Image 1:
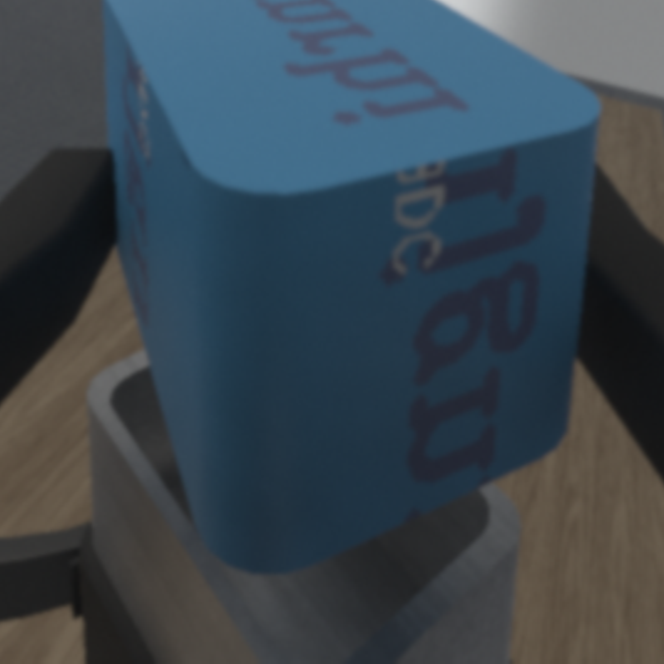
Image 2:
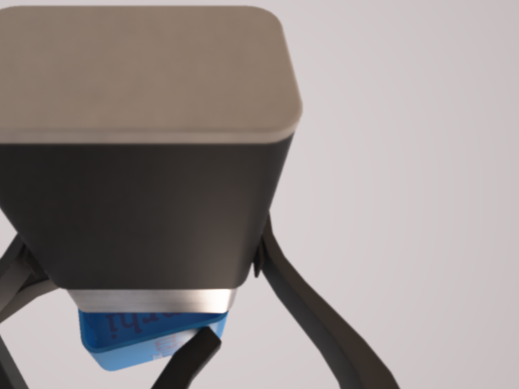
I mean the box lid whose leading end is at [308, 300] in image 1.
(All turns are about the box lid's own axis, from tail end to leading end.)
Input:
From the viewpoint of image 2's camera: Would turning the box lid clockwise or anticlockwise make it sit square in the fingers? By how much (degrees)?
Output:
25 deg anticlockwise
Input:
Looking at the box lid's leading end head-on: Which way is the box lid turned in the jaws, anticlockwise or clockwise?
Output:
Clockwise
